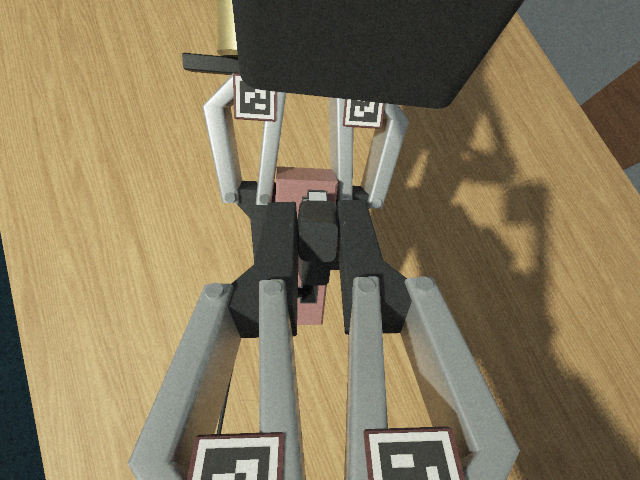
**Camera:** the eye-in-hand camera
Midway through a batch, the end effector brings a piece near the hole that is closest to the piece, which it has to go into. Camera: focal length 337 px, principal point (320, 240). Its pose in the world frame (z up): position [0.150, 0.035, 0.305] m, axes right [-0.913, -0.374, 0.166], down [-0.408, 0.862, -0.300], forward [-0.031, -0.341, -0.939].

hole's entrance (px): (316, 204)
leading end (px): (316, 205)
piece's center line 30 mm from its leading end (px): (317, 238)
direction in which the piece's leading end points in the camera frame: [-0.02, -0.45, 0.89]
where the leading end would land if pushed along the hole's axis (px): (314, 195)

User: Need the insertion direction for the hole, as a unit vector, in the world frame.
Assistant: [0.26, -0.66, -0.71]

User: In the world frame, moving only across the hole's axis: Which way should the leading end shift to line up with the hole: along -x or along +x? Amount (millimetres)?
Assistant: -x, 2.5 mm

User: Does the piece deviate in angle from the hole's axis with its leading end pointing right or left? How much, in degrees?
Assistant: right, 5 degrees

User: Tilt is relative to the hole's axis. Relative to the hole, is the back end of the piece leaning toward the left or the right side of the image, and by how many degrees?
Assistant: Toward the left side, 5 degrees

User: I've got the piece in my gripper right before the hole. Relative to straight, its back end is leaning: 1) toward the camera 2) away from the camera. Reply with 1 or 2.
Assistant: 1

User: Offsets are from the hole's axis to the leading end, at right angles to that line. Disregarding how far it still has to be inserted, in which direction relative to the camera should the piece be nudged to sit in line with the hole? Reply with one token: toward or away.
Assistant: away

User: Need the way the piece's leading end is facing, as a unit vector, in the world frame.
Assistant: [0.17, -0.69, -0.70]

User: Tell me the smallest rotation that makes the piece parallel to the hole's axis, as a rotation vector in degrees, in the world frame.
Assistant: [1, -3, 4]
